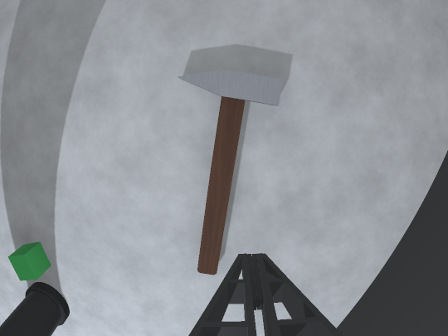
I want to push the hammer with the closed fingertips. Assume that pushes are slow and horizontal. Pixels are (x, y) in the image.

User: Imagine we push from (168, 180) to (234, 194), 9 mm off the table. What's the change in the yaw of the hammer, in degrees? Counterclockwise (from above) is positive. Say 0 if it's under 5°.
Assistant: 20
